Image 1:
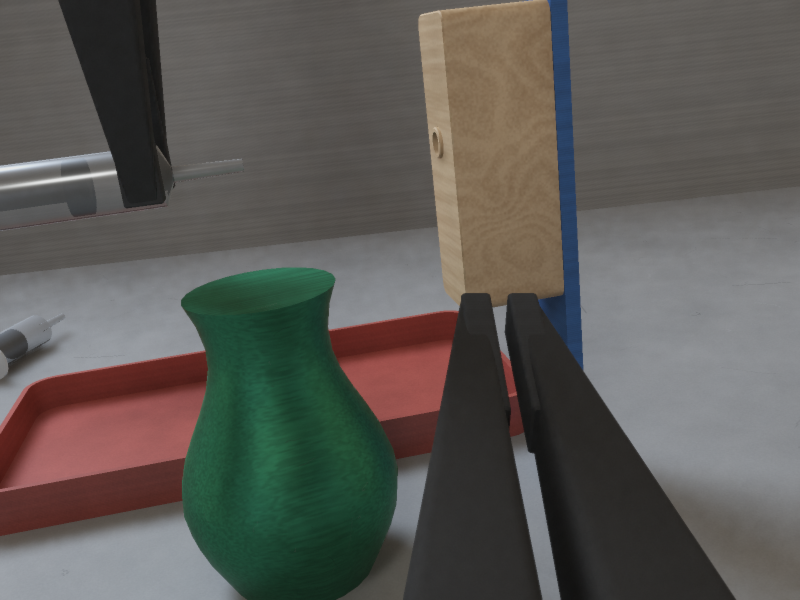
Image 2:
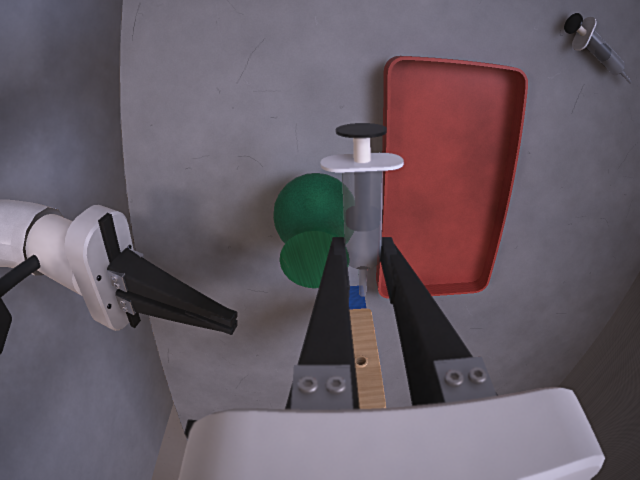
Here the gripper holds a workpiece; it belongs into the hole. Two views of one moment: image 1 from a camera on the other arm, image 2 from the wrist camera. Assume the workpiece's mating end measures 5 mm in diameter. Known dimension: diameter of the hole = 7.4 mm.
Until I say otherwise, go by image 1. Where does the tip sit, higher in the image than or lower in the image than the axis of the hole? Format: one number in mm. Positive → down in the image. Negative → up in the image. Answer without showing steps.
-1

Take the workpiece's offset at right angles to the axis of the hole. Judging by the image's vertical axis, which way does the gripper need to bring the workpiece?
Down

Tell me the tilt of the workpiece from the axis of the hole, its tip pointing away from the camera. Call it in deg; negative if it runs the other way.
0
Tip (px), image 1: (243, 165)
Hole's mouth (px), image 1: (435, 143)
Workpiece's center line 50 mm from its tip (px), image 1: (77, 187)
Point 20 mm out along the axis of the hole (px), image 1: (375, 151)
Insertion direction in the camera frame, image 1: [0.97, -0.17, 0.18]
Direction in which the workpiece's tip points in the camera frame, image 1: [0.97, -0.17, 0.18]
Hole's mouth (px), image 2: (360, 360)
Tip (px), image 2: (362, 294)
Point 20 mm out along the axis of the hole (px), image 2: (361, 341)
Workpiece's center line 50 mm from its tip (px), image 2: (362, 216)
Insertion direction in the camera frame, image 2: [0.07, 0.85, 0.52]
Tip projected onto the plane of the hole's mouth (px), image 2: (361, 362)
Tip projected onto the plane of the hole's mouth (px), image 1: (434, 138)

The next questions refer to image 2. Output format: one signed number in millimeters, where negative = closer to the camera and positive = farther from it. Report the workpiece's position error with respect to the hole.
-1

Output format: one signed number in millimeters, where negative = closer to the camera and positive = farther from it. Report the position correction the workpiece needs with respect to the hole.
1
